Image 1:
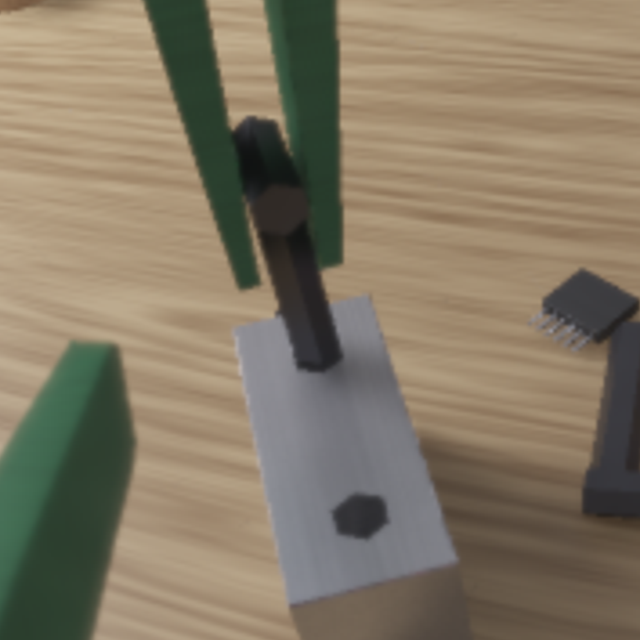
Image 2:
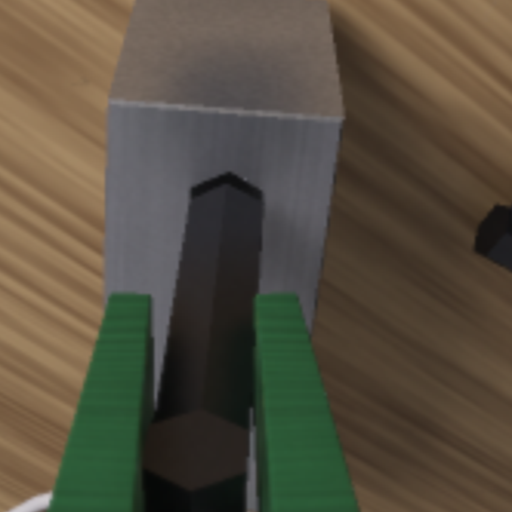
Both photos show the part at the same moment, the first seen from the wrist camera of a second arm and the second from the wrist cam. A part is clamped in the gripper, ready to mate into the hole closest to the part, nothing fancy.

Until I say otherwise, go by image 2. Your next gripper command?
Turn the part 4 degrees clockwise, as seen from its rear end. Then guide it straight in.
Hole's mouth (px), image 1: (317, 354)
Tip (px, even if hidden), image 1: (316, 347)
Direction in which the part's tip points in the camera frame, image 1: [0.14, 0.79, 0.60]
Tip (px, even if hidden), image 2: (226, 216)
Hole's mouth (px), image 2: (226, 208)
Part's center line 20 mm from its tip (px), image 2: (214, 326)
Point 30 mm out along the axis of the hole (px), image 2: (217, 382)
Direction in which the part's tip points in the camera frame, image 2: [0.08, -0.47, 0.88]
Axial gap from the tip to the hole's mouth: 1.7 mm
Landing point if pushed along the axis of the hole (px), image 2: (226, 208)
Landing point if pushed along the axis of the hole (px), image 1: (318, 354)
